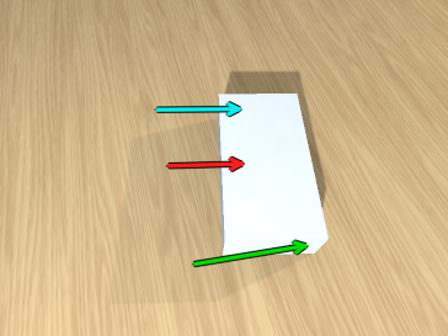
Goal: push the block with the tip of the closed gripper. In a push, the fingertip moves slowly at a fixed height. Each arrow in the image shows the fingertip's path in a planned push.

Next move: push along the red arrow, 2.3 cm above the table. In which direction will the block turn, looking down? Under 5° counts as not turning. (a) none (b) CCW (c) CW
a
